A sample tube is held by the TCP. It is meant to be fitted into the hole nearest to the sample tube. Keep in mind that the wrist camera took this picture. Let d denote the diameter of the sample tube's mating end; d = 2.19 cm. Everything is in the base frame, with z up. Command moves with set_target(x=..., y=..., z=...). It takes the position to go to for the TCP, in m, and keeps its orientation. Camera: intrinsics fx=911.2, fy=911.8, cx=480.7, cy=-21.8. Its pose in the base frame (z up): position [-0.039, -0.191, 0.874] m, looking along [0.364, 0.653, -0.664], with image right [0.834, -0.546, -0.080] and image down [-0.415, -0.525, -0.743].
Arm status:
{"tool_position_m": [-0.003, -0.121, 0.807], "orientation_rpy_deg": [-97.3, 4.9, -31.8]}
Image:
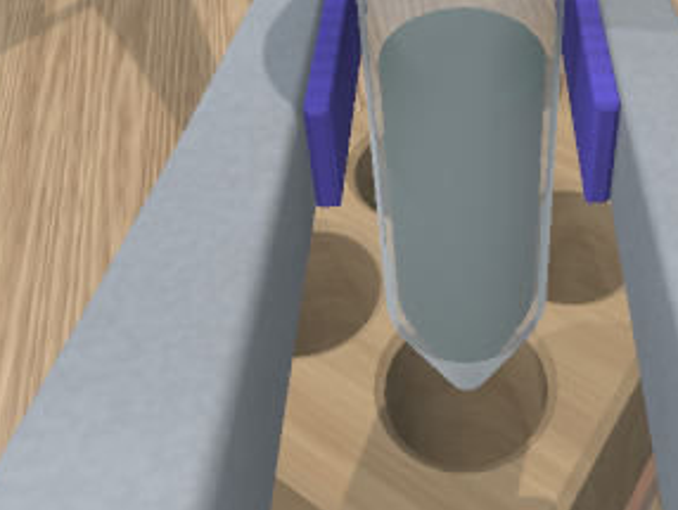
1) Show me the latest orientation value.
[-97.3, 4.9, -31.8]

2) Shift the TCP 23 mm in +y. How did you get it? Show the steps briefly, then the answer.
Now at [-0.003, -0.121, 0.807]
Move by [0.000, 0.023, 0.000]
x: -0.003 + 0.000 = -0.003
y: -0.121 + 0.023 = -0.098
z: 0.807 + 0.000 = 0.807
Answer: set_target(x=-0.003, y=-0.098, z=0.807)

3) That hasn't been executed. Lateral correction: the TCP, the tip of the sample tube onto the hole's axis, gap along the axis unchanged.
set_target(x=-0.003, y=-0.121, z=0.807)
